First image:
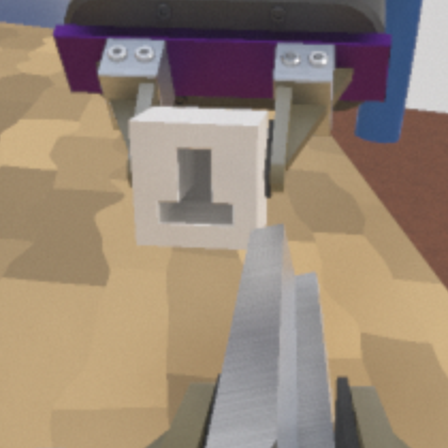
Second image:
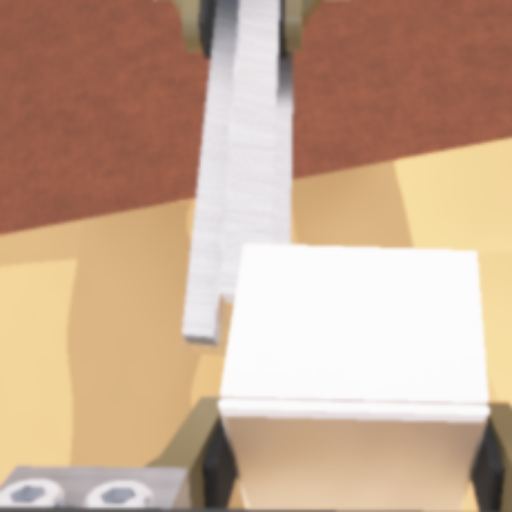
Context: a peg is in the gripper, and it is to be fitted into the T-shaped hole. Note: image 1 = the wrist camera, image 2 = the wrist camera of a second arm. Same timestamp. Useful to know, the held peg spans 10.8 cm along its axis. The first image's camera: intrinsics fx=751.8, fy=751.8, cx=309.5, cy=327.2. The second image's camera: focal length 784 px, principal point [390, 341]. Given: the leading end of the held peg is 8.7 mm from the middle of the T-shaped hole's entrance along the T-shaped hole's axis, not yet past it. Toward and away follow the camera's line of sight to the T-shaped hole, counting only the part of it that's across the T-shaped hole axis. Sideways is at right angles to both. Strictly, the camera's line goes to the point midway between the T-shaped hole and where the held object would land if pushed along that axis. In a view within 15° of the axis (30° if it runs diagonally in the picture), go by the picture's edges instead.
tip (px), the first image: [275, 262]
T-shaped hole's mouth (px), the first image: [194, 187]
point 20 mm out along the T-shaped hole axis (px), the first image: [178, 207]
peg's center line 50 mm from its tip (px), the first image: [270, 335]
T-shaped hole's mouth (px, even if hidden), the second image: [359, 318]
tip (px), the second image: [238, 331]
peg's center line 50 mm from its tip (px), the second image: [249, 135]
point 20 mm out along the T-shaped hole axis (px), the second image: [363, 225]
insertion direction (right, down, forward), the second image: [-0.01, 0.81, -0.59]
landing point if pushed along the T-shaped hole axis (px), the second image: [232, 372]
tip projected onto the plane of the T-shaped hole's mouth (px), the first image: [278, 251]
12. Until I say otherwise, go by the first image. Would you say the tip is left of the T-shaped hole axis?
no
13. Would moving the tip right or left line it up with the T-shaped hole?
left
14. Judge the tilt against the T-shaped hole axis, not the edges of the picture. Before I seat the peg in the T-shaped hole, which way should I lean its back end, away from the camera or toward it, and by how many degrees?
Away from the camera, by 4 degrees.
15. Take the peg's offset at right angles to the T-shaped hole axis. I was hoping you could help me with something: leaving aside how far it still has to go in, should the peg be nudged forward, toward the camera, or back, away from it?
forward
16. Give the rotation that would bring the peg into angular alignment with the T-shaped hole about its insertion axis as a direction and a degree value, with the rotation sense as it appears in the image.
clockwise 13 deg
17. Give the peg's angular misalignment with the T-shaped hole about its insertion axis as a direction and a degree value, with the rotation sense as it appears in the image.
anticlockwise 13 deg
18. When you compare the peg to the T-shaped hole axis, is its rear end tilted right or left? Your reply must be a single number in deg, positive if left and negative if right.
-2
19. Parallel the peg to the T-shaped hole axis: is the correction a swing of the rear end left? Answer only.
yes
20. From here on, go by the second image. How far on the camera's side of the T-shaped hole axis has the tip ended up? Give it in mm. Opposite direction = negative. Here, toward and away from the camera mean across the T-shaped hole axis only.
-18
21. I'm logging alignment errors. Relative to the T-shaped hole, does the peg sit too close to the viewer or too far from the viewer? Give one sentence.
It sits too far from the viewer.
